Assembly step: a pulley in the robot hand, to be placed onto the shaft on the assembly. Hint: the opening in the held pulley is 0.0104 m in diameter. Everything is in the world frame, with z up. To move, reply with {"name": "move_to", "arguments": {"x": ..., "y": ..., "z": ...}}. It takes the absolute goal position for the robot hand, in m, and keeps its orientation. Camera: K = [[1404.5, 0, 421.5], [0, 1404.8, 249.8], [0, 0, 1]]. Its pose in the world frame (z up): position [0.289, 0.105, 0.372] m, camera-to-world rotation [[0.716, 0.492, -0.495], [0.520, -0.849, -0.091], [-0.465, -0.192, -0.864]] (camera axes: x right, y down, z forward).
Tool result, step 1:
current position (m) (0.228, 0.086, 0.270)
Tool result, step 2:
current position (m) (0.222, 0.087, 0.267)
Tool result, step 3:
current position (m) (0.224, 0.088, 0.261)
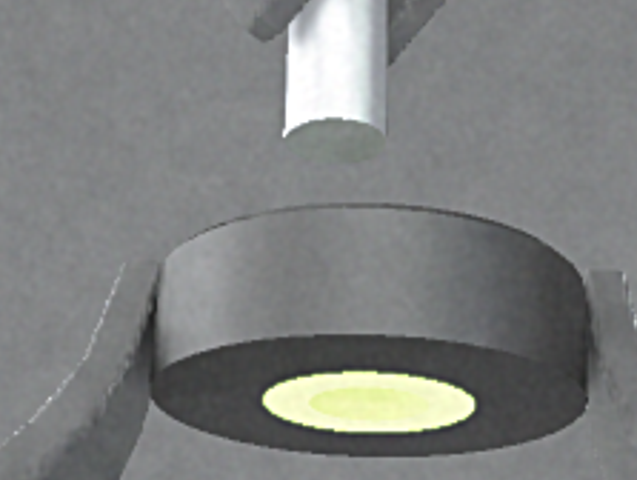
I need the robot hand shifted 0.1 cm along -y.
{"name": "move_to", "arguments": {"x": 0.224, "y": 0.087, "z": 0.261}}

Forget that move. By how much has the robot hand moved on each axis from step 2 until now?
(0.002, 0.001, -0.006)
